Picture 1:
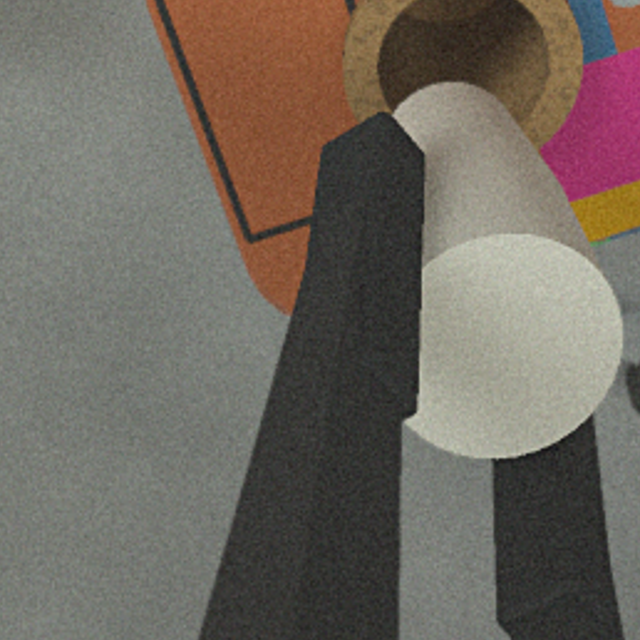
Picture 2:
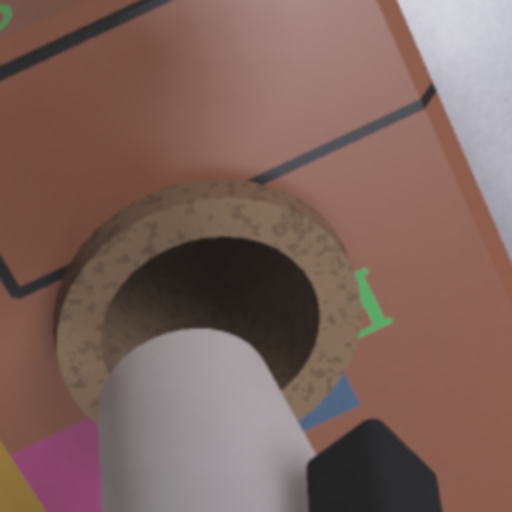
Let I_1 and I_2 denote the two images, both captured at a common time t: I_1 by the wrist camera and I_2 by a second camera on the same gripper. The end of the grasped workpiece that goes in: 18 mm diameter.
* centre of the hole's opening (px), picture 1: (464, 65)
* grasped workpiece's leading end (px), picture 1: (449, 146)
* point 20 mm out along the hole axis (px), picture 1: (480, 153)
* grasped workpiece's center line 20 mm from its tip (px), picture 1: (476, 246)
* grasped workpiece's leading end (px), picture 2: (184, 399)
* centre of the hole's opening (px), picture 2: (211, 331)
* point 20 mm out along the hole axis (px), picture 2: (255, 489)
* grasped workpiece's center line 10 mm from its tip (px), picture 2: (210, 488)
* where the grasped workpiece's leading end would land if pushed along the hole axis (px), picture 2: (164, 317)
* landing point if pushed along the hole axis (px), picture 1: (442, 98)
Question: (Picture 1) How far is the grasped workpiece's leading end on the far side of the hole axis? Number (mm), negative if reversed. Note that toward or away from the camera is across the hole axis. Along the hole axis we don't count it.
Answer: 3.3
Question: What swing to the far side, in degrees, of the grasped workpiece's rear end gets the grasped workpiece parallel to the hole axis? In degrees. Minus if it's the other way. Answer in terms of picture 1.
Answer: 1
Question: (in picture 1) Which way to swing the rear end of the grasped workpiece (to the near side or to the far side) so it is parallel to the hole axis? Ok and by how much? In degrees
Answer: 1° to the far side
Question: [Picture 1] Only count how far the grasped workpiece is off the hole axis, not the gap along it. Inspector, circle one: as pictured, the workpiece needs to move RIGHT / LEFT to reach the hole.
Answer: Right
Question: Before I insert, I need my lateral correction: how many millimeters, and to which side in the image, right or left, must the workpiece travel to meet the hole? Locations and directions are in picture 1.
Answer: 2.9 mm, right
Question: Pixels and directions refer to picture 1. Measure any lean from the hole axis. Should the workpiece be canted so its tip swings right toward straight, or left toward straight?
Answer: Right
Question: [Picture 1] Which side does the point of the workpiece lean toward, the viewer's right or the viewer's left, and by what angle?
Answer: The viewer's left, 3°
